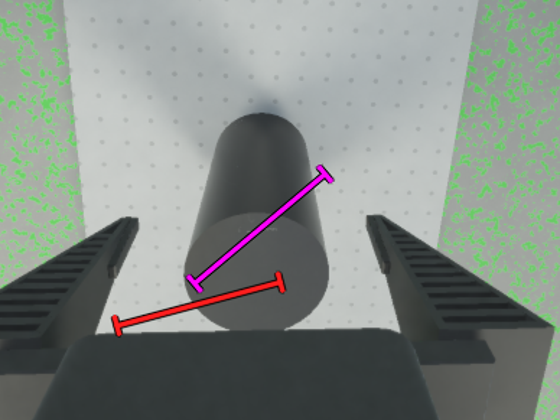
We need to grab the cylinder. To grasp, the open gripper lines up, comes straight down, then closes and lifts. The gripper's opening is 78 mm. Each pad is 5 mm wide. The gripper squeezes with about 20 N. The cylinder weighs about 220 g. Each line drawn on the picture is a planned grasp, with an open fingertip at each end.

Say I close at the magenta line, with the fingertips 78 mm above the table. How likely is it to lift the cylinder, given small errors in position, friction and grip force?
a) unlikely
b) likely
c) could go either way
b
